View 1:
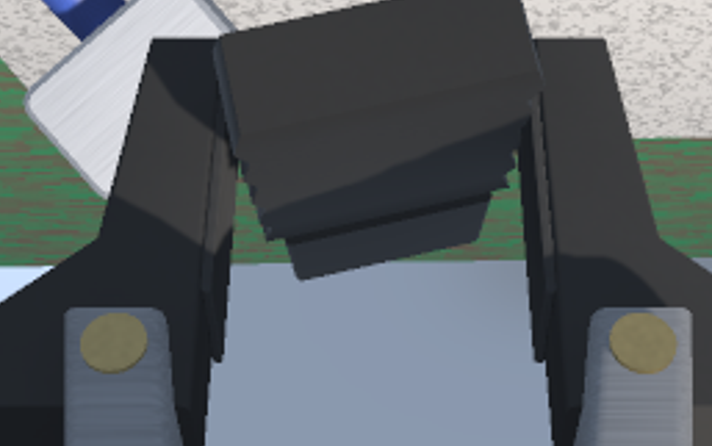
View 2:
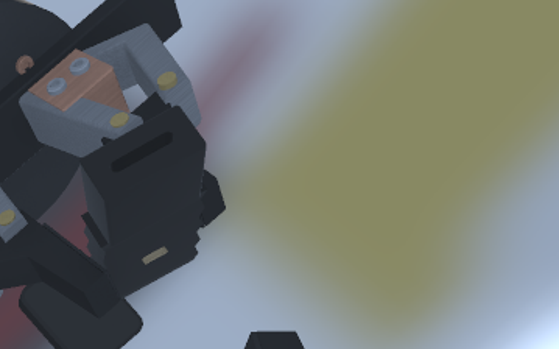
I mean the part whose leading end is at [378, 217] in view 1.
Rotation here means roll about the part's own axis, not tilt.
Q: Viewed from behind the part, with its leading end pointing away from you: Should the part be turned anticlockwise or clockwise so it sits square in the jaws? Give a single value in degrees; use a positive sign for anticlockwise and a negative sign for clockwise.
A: -13

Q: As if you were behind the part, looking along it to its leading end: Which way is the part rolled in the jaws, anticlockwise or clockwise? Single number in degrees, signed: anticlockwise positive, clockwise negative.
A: 13

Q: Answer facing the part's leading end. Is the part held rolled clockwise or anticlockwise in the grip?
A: clockwise

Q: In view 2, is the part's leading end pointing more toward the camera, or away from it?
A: toward

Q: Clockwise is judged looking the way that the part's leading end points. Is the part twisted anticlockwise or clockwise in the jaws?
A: anticlockwise
